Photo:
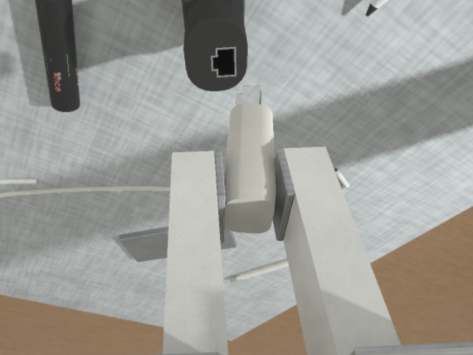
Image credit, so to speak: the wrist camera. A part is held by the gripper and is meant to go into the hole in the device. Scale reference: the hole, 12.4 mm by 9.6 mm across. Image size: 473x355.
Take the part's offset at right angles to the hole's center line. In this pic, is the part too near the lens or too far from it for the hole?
Too near
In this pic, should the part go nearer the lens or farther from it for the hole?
Farther
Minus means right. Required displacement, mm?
8 mm
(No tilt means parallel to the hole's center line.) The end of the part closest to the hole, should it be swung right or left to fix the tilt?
It should be swung left.
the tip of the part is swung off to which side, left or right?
right
